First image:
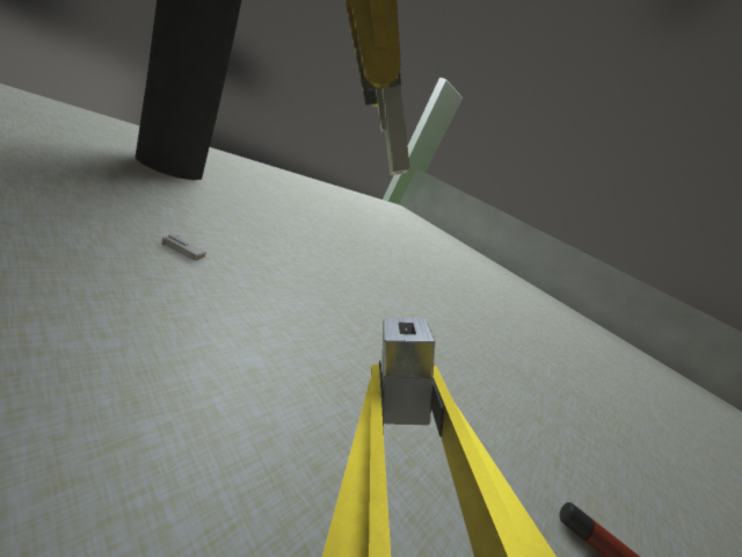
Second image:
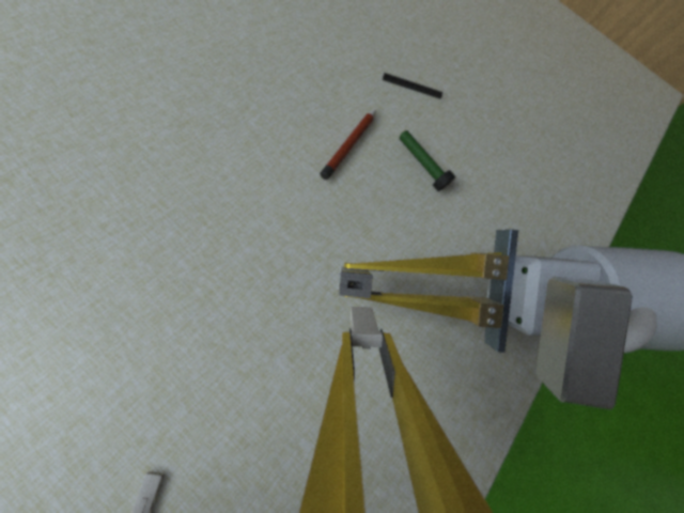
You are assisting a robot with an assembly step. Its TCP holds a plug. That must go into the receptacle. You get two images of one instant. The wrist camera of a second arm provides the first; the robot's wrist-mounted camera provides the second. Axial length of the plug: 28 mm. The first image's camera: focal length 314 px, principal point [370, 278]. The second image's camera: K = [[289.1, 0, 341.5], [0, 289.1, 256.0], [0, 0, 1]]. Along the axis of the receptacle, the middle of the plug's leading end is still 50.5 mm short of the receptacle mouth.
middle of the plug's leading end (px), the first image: [399, 172]
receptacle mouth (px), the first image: [406, 328]
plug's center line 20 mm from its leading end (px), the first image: [391, 101]
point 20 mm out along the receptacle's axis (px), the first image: [409, 270]
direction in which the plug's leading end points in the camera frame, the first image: [0.15, 0.96, 0.23]
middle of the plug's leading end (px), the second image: [361, 311]
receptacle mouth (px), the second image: [355, 285]
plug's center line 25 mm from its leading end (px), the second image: [366, 337]
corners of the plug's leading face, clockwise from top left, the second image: [350, 306], [372, 306], [371, 316], [350, 315]
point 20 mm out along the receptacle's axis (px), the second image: [357, 291]
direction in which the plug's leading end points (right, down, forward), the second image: [-0.02, -0.23, 0.97]
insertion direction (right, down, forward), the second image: [-0.02, -0.08, 1.00]
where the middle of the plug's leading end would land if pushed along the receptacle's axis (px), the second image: [354, 291]
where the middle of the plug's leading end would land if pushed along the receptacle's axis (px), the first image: [395, 327]
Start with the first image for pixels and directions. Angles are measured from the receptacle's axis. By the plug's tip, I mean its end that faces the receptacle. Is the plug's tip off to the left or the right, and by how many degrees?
The right, 9.0°
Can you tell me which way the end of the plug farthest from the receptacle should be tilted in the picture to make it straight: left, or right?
Right
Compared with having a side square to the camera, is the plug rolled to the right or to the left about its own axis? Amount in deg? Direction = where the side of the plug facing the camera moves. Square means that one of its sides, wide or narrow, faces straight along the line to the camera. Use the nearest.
right, 7.8°
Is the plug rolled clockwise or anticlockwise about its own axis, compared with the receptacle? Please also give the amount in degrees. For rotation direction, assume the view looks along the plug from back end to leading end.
anticlockwise, 3.6°
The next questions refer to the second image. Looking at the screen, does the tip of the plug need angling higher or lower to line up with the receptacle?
Lower
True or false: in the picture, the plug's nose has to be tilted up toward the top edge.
False
